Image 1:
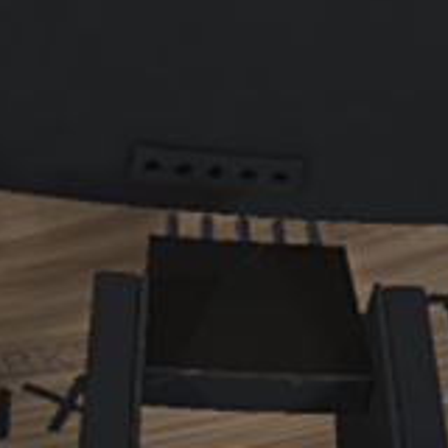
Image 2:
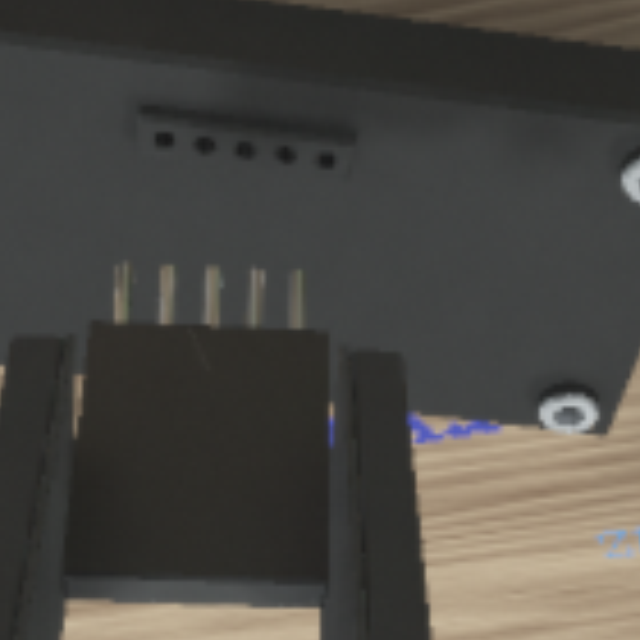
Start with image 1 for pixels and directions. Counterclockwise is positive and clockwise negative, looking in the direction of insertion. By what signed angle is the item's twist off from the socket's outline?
+3°

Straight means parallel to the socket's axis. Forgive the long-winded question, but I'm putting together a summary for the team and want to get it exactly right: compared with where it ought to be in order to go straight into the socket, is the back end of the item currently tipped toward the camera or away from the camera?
Toward

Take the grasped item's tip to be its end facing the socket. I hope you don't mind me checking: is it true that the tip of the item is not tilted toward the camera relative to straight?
Yes

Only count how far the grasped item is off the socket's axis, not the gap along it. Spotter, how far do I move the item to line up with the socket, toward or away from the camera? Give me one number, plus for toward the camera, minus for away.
-3 mm

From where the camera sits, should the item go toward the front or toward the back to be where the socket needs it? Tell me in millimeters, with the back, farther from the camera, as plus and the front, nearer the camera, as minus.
+3 mm

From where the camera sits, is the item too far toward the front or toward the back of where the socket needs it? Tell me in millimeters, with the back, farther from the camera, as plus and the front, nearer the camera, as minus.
-3 mm

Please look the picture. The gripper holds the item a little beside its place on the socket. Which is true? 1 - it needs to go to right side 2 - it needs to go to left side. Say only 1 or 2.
2

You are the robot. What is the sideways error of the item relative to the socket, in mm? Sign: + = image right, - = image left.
+2 mm

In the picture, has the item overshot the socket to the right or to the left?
It has overshot to the right.
